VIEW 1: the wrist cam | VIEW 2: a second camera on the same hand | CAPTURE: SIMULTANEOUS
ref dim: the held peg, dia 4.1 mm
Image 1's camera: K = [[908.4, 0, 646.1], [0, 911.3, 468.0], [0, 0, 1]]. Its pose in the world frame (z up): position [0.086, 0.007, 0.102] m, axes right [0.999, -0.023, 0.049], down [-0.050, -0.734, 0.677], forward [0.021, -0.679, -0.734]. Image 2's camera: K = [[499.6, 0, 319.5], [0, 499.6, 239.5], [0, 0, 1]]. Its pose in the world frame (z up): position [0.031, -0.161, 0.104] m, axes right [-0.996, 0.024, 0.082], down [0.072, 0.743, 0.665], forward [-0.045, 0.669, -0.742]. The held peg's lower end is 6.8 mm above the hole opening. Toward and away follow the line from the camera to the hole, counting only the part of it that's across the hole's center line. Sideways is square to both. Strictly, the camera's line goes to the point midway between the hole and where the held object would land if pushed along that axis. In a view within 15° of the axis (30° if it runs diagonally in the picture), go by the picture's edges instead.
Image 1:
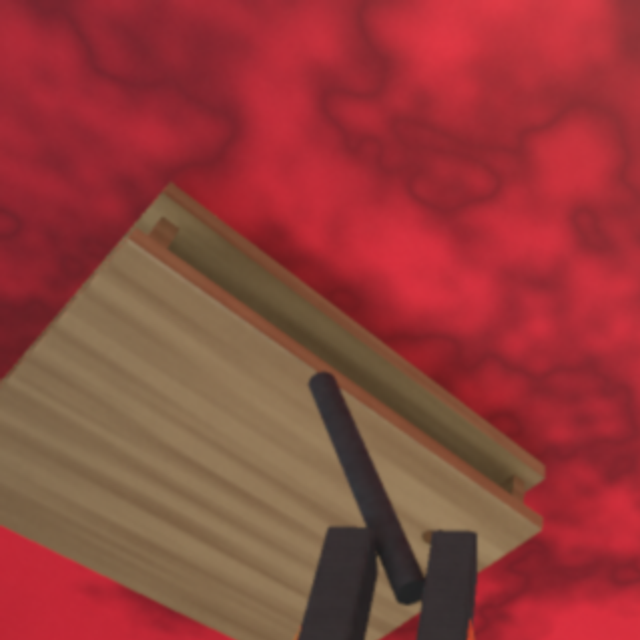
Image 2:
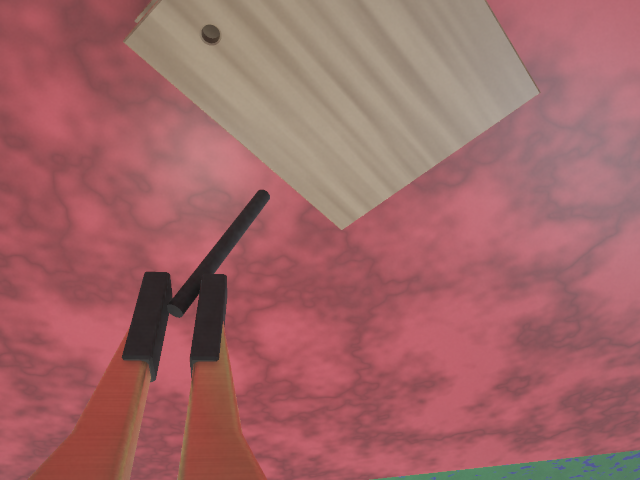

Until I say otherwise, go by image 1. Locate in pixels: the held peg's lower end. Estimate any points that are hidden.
(322, 383)

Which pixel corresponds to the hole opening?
(433, 539)

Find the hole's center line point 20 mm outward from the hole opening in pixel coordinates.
(419, 624)

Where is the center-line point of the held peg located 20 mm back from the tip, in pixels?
(356, 463)

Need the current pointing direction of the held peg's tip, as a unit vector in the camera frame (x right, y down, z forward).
[-0.47, -0.61, 0.64]

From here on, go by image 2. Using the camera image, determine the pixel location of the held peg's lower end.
(263, 195)

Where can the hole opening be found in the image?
(210, 34)

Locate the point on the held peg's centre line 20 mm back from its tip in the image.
(230, 238)

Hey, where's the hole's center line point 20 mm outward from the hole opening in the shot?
(202, 69)

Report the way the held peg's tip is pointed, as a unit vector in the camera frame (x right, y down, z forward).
[0.35, -0.62, 0.71]

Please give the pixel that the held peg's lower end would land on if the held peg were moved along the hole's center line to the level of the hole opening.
(263, 181)

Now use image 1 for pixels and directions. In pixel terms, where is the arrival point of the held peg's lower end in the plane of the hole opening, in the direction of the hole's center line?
(331, 356)

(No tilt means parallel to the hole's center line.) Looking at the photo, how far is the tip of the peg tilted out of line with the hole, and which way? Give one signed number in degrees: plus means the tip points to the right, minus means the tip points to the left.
-23.5°

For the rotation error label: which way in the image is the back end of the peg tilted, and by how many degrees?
Right, 23.5°

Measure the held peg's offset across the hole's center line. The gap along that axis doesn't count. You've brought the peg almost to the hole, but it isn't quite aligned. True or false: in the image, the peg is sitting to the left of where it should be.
True

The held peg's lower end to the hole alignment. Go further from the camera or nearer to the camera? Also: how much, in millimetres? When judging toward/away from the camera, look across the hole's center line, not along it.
further, 36.6 mm

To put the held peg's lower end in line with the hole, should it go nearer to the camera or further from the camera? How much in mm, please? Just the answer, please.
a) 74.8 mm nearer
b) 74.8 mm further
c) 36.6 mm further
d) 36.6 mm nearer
c

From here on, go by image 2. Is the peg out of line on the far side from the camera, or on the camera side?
On the far side from the camera, 40.2 mm.

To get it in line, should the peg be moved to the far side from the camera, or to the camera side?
To the camera side, 40.2 mm.
